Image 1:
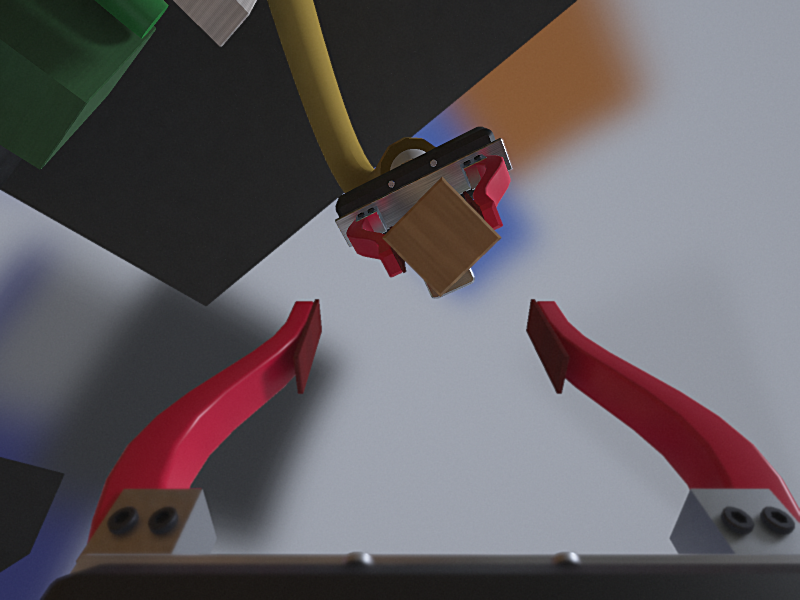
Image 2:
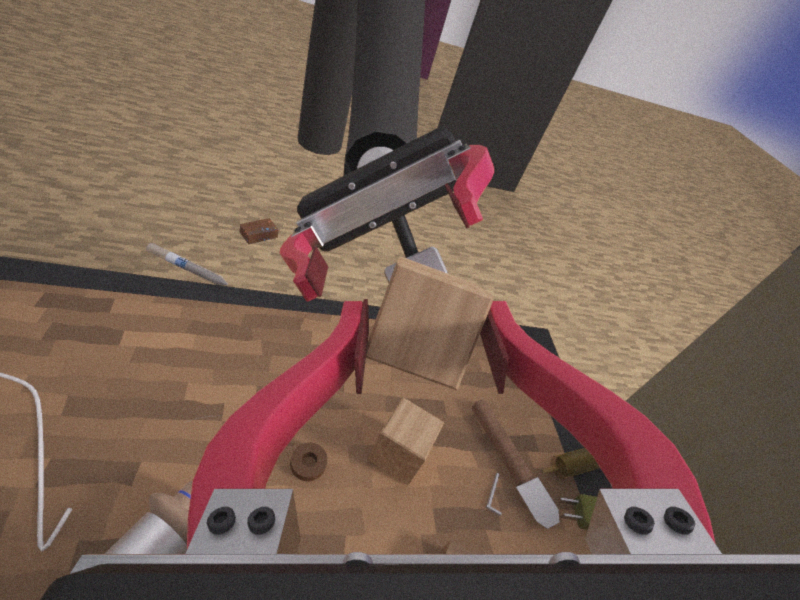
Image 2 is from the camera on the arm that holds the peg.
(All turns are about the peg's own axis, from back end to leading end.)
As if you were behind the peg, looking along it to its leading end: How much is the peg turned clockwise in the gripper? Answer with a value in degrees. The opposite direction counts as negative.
20
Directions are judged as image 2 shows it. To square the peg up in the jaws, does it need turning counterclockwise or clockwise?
counterclockwise
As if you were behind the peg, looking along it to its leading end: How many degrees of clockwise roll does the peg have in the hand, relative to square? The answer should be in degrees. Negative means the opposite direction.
20
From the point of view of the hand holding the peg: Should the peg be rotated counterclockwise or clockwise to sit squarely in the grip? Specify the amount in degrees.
counterclockwise, 20°
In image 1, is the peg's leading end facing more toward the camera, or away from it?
toward
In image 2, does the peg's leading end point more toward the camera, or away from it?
away
